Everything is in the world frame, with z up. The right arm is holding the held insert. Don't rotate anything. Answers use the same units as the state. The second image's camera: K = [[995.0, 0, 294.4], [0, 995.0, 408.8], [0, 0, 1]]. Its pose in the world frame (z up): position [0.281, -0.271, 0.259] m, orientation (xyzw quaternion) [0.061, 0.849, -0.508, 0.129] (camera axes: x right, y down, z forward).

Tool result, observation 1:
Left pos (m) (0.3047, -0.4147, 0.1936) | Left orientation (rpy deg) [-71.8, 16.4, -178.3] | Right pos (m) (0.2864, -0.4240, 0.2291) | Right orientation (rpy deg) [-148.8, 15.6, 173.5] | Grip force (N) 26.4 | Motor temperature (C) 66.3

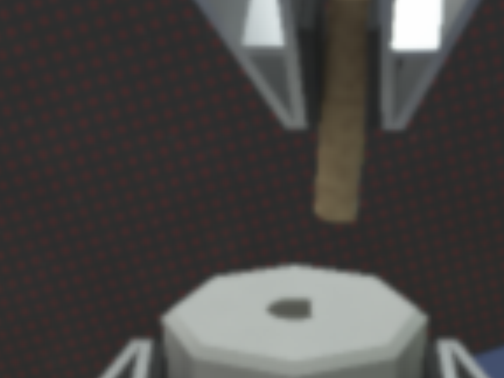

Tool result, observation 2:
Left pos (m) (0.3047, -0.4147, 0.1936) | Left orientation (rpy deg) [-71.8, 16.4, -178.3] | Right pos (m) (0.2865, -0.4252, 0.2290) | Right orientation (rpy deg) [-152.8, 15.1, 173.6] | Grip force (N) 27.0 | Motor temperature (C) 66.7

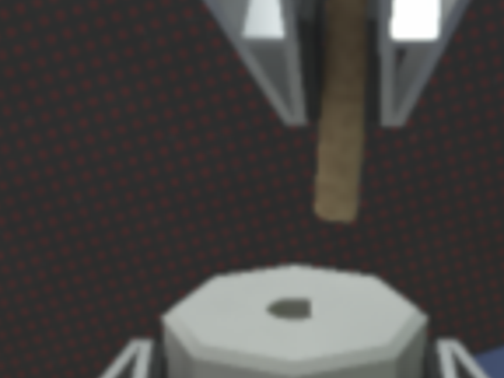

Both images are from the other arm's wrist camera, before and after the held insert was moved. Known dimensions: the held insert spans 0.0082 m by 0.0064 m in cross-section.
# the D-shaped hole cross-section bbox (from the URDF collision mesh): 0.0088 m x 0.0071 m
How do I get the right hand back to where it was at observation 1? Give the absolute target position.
(0.2864, -0.4240, 0.2291)
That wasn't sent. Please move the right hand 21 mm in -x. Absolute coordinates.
(0.2655, -0.4252, 0.2290)
